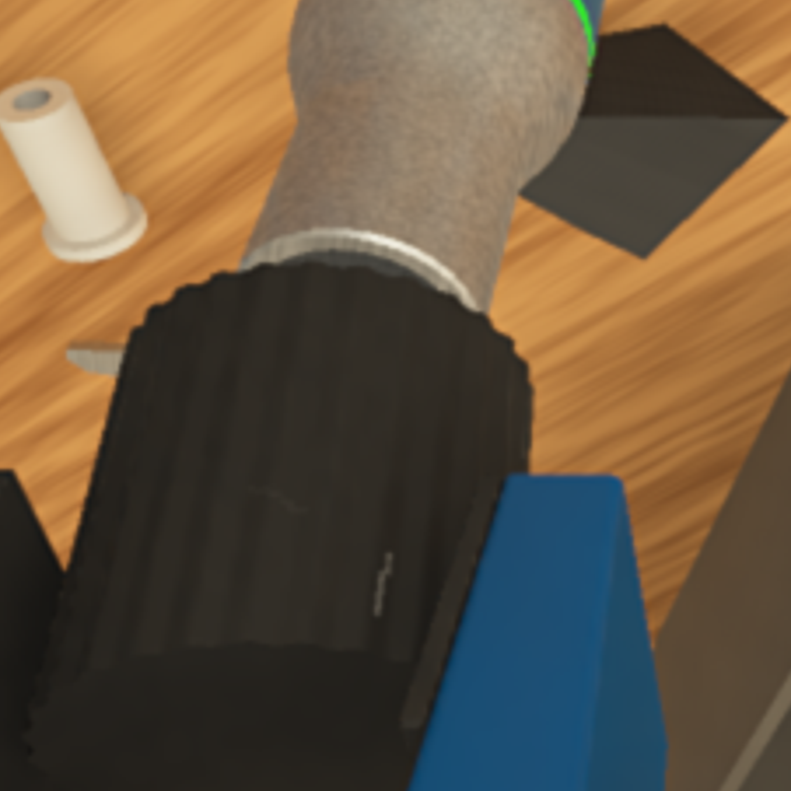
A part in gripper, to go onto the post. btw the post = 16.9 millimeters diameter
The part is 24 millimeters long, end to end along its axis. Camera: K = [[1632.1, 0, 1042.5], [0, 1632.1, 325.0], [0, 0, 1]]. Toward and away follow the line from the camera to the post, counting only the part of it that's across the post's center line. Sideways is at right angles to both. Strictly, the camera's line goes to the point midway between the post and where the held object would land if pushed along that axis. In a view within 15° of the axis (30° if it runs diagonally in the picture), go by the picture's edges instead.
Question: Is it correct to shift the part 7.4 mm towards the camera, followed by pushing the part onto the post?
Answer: No. That move goes the wrong way. Swing the part's tail end 7° left and 4° towards the camera, pivoting on its leading end. Shift the part 7.4 mm away from the camera. Then guide it straight on.
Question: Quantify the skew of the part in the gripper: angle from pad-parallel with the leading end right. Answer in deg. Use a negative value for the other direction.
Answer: -7
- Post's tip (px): (357, 322)
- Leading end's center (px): (336, 386)
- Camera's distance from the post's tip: 12.5 cm
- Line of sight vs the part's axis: 53°
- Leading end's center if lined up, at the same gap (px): (313, 458)
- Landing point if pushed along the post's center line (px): (380, 250)
